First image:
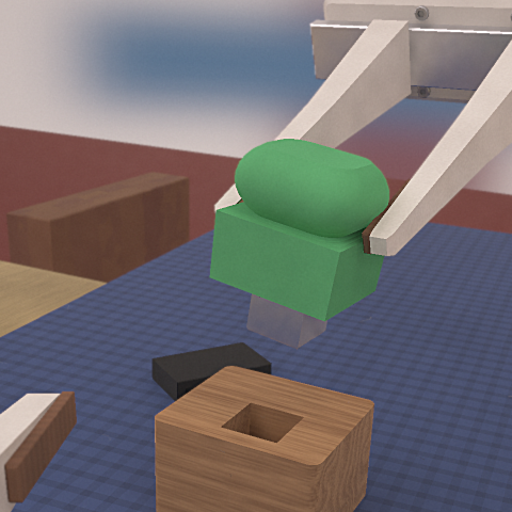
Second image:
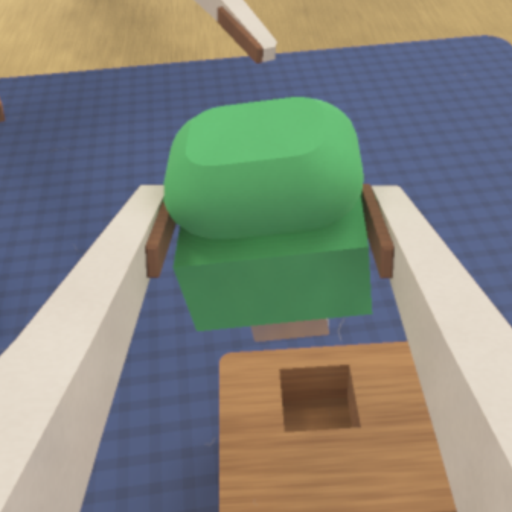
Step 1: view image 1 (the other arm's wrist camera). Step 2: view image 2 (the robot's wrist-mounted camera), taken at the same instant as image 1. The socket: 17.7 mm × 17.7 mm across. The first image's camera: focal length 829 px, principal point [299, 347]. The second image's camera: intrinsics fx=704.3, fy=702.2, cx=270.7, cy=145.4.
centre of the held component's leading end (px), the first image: [286, 331]
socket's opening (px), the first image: [263, 422]
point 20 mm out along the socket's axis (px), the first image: [265, 357]
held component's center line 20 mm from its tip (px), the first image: [298, 261]
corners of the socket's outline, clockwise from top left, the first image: [220, 427], [250, 402], [304, 417], [276, 443]
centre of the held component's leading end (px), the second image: [291, 310]
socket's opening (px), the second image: [318, 396]
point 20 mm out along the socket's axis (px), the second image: [319, 341]
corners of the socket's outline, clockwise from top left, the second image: [279, 368], [349, 364], [361, 427], [284, 432]
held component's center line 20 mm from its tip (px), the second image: [278, 244]
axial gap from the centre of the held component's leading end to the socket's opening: 29.7 mm
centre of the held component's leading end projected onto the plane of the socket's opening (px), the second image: [291, 395]
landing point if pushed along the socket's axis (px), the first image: [281, 428]

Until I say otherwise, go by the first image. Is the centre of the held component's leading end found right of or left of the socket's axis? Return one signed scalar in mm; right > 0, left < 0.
5.2

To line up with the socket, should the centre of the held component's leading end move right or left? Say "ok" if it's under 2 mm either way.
left

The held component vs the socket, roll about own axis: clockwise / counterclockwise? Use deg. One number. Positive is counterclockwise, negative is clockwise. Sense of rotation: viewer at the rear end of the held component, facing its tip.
-4

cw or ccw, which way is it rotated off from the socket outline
cw

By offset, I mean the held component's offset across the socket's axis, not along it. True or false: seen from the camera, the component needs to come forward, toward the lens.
False

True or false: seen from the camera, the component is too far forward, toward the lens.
True

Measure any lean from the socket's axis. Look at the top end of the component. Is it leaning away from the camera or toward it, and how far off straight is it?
Toward the camera, 3 degrees

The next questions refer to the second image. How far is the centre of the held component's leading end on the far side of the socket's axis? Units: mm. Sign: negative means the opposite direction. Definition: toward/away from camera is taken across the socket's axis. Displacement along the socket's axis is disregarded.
0.3
